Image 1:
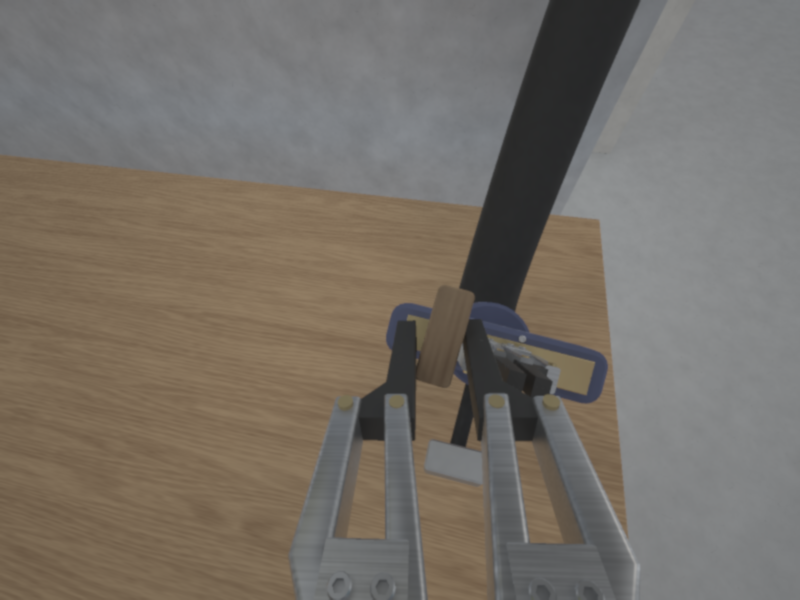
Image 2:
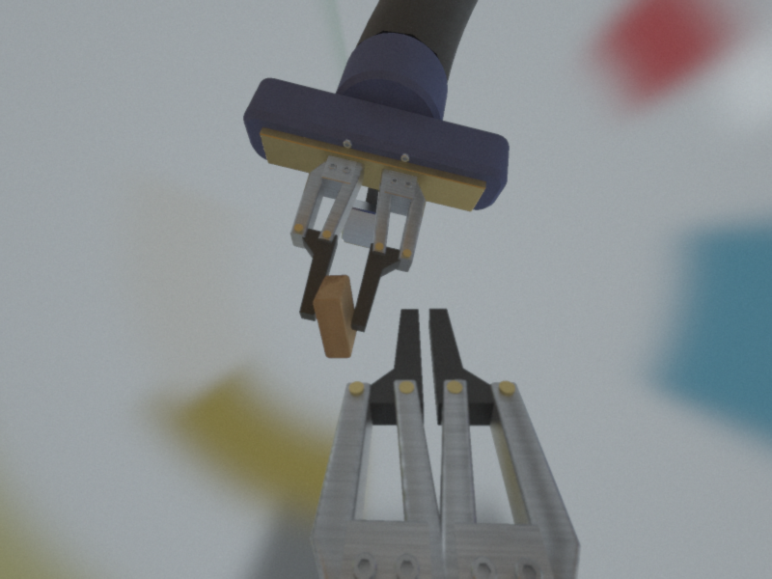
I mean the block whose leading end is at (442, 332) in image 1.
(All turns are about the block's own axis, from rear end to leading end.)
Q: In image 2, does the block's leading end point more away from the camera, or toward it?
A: Toward

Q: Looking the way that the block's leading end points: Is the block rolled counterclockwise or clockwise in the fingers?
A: Clockwise
